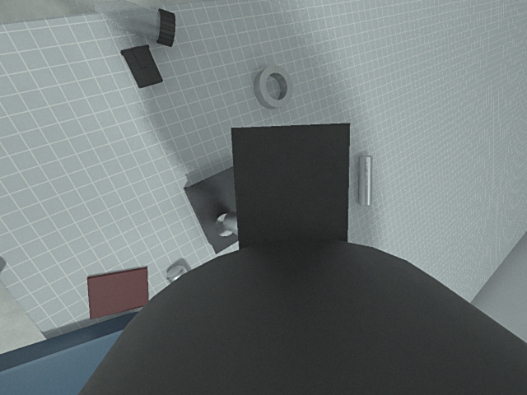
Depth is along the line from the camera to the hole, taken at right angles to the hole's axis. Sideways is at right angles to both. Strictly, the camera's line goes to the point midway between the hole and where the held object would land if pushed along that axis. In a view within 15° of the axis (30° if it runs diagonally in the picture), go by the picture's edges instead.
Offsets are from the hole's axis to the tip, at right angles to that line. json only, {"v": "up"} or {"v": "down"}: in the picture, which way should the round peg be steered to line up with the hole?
{"v": "down"}
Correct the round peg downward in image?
Yes
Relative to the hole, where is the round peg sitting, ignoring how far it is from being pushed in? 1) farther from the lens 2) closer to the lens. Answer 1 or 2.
2
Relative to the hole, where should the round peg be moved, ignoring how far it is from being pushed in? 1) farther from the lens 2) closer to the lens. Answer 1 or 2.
1
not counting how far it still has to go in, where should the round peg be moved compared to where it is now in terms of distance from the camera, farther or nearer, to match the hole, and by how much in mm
farther, 4.0 mm
